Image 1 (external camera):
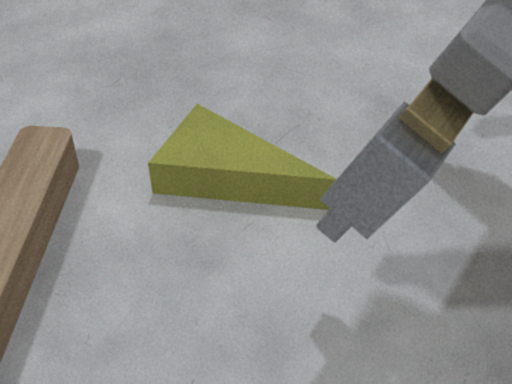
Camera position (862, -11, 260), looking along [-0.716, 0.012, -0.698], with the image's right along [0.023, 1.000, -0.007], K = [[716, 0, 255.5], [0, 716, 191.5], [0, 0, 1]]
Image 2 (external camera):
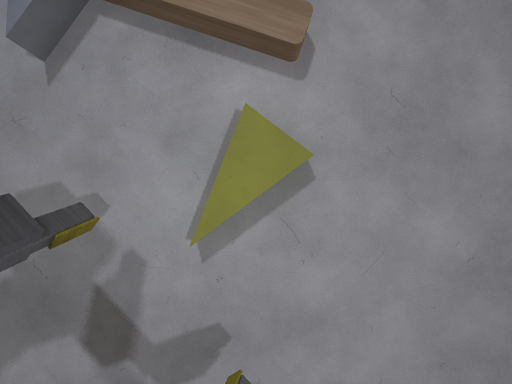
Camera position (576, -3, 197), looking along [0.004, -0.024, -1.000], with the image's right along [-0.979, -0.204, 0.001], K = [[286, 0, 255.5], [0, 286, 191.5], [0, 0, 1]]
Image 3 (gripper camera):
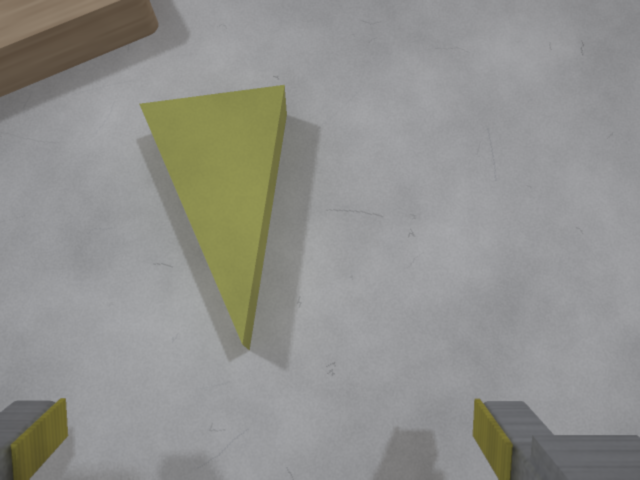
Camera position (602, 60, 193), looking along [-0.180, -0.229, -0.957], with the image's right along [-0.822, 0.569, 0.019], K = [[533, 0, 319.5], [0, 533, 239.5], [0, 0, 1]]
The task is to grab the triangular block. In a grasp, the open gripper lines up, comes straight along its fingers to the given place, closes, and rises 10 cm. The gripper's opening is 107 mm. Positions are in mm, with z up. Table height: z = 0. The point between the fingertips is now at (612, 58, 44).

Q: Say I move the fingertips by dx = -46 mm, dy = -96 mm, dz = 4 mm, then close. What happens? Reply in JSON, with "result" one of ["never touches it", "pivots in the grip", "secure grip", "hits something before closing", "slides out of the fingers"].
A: {"result": "never touches it"}
